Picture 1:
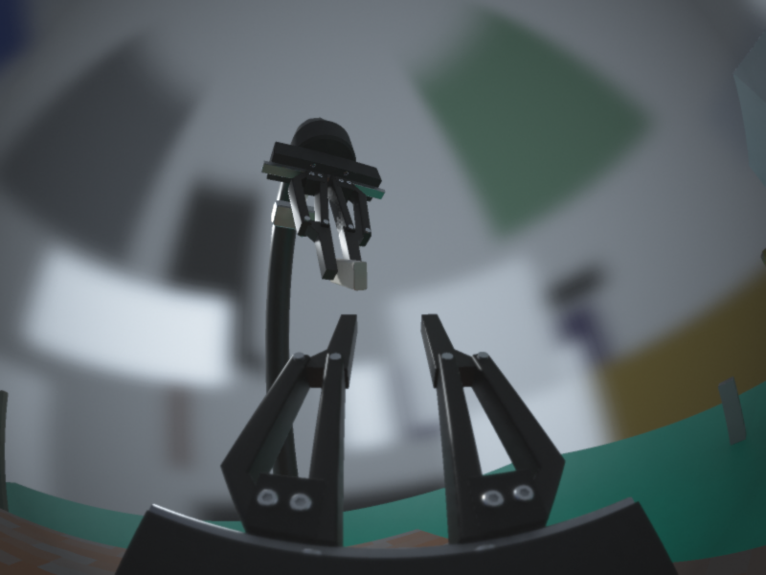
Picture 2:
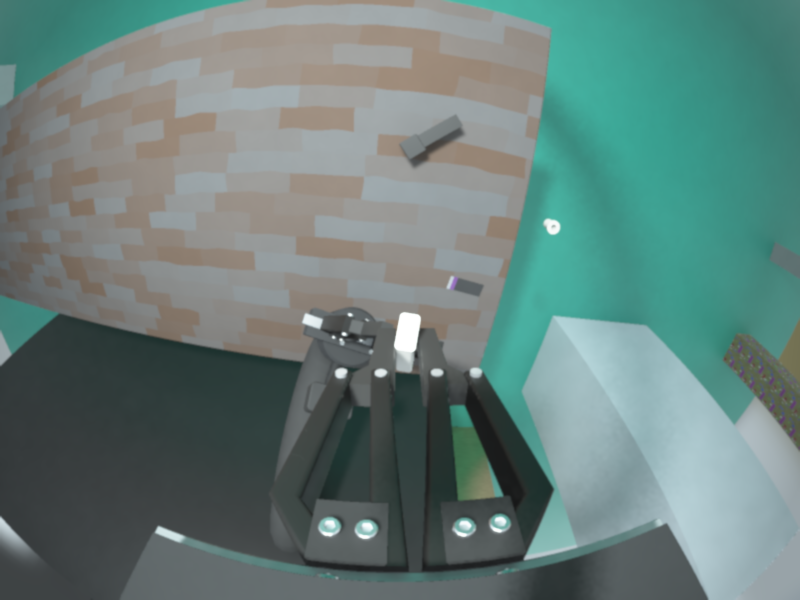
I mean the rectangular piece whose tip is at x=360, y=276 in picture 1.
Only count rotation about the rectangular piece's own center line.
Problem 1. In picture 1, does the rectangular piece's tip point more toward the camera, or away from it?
toward
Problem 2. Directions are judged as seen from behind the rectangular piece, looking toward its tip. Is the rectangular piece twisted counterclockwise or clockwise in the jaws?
clockwise
